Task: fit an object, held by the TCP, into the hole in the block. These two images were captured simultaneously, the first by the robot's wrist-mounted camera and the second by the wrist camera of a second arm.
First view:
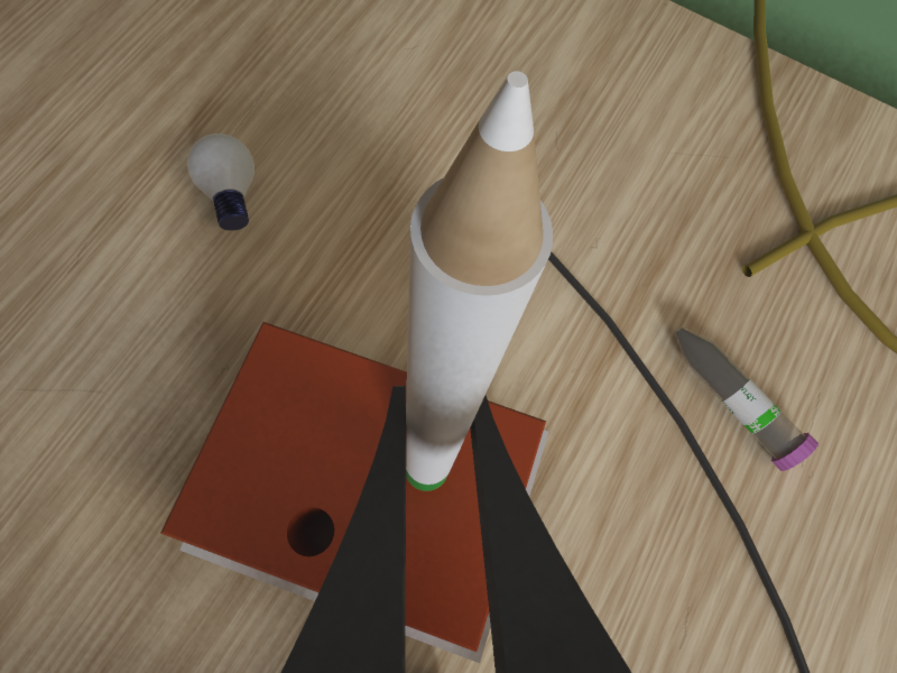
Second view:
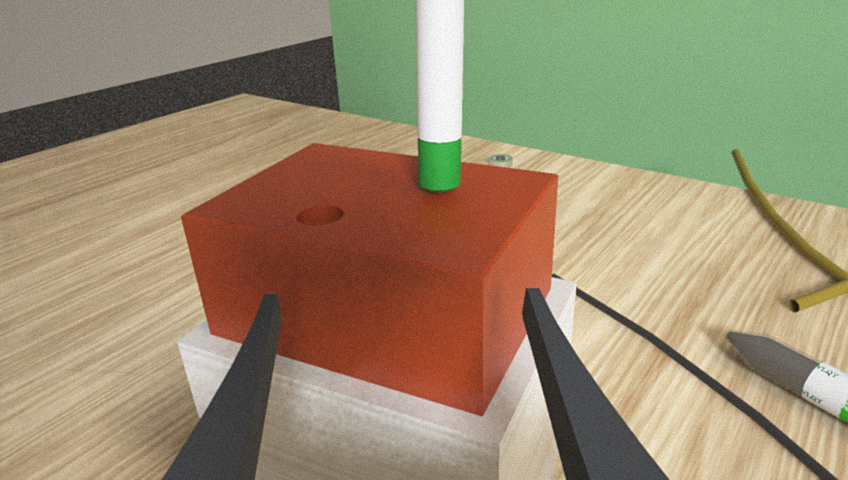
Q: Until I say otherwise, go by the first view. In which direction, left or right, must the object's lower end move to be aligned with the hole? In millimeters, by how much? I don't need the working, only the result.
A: left, 28.9 mm
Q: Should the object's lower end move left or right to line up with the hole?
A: left
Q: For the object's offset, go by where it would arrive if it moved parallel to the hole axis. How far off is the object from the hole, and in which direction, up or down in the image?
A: 15.5 mm up
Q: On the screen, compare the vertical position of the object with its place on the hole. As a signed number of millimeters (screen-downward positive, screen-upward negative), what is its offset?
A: -15.5 mm
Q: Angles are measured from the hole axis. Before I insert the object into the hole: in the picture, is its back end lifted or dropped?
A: Lifted
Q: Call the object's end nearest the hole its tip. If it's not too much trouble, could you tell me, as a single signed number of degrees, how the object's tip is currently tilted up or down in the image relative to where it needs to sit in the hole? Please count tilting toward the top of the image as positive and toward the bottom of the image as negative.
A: -2°
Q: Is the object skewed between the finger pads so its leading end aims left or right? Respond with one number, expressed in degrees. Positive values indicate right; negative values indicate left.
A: -2
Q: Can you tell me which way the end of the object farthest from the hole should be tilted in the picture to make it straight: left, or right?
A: Left
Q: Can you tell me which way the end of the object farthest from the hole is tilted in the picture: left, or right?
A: Right
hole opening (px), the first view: [310, 531]
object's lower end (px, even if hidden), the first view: [426, 469]
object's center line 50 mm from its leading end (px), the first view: [436, 427]
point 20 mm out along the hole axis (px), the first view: [295, 529]
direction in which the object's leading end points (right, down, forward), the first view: [-0.08, 0.36, 0.93]
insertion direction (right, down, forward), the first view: [-0.06, 0.33, 0.94]
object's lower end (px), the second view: [439, 185]
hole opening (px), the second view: [320, 215]
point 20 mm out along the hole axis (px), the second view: [310, 139]
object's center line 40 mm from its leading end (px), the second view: [439, 29]
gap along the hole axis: 1.6 mm
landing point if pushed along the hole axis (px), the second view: [439, 191]
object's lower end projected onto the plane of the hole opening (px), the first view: [426, 469]
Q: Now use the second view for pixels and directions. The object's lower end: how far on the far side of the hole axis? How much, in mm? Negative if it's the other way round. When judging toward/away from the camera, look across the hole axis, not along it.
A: 9.3
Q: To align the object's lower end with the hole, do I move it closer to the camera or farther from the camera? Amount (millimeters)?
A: closer, 9.3 mm
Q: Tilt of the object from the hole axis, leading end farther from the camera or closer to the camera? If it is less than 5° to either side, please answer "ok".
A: ok
